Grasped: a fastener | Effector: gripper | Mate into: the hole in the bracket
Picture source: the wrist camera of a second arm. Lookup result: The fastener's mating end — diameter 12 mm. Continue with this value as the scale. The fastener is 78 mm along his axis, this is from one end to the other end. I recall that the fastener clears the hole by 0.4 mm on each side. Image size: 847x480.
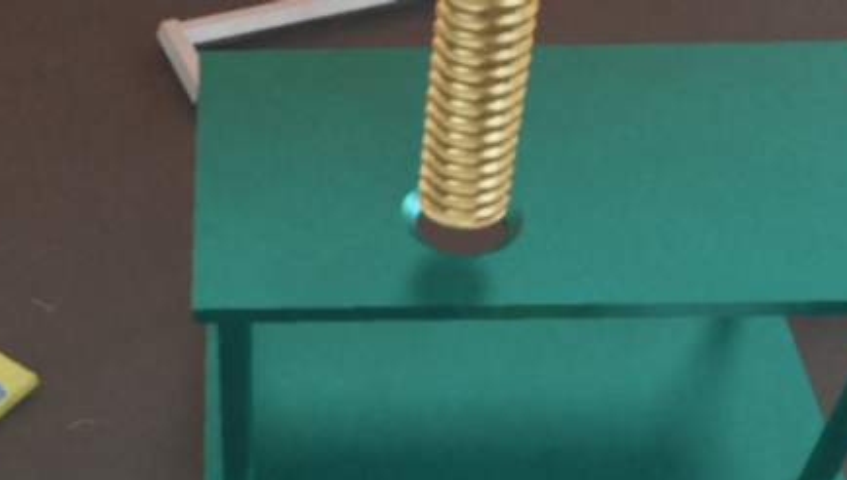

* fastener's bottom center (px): (461, 206)
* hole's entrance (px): (462, 216)
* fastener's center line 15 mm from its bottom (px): (474, 104)
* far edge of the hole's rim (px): (466, 186)
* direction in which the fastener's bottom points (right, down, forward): [0.01, 0.71, 0.70]
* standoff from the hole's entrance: 6.9 mm
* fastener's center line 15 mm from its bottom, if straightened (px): (475, 111)
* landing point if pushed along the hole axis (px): (456, 245)
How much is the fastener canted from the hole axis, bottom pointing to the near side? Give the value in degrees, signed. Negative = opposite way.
6
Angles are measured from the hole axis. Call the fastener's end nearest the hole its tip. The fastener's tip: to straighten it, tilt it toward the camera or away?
Away, by 6°.
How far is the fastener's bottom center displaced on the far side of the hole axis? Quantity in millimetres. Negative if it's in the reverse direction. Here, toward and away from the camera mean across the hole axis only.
-6.2
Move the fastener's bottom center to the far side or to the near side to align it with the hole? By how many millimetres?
6.2 mm to the far side
